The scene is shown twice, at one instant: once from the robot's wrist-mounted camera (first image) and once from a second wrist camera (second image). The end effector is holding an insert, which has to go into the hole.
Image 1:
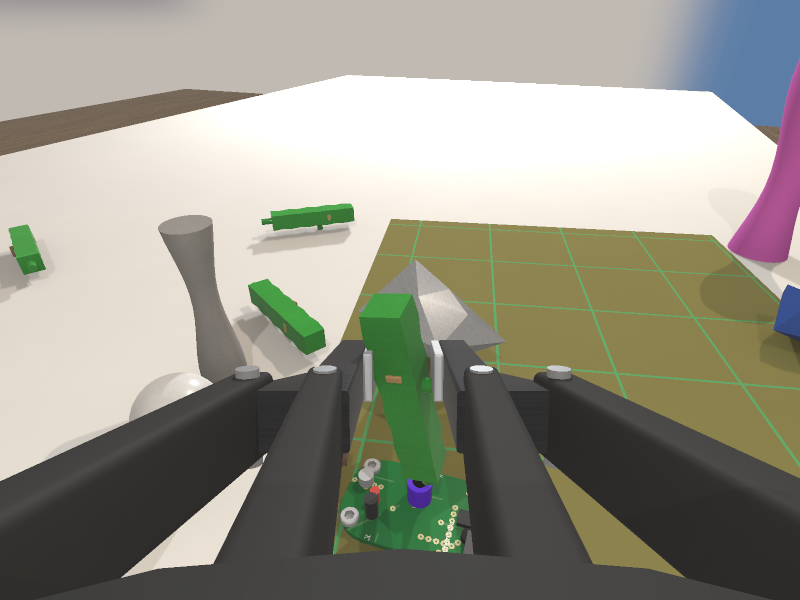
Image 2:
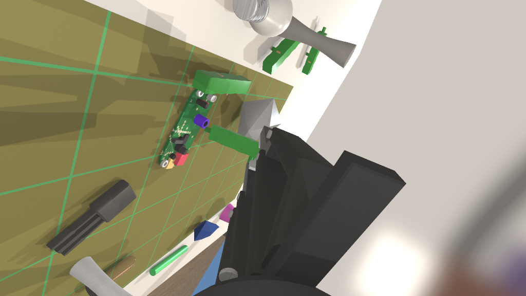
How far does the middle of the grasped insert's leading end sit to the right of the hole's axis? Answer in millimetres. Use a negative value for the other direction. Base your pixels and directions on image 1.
2.9
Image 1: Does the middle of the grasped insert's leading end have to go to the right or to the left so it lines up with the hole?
Left
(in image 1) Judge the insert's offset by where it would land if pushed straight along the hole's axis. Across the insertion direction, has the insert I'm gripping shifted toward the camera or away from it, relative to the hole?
It has shifted toward the camera.
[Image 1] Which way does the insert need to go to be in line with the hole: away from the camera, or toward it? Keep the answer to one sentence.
It needs to go away from the camera.
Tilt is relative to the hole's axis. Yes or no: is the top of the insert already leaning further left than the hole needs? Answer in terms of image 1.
yes
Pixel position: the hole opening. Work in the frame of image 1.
(419, 481)
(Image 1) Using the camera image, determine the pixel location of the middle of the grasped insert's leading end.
(428, 480)
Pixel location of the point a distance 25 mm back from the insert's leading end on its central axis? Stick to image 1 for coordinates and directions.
(415, 428)
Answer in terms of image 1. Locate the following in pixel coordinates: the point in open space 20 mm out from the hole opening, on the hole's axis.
(421, 440)
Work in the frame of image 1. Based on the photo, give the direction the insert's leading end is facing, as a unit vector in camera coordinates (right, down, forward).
[0.18, 0.83, 0.52]
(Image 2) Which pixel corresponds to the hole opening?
(205, 123)
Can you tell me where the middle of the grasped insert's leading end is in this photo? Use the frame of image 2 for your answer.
(206, 129)
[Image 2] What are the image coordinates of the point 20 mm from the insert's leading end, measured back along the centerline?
(227, 137)
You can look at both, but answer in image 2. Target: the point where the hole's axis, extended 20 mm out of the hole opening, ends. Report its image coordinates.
(225, 136)
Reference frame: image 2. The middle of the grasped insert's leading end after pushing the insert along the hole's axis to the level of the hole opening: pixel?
(203, 127)
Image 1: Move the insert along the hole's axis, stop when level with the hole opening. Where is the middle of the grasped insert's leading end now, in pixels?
(428, 485)
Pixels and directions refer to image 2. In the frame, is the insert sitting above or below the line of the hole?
Below
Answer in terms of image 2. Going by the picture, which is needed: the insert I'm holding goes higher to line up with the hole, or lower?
higher
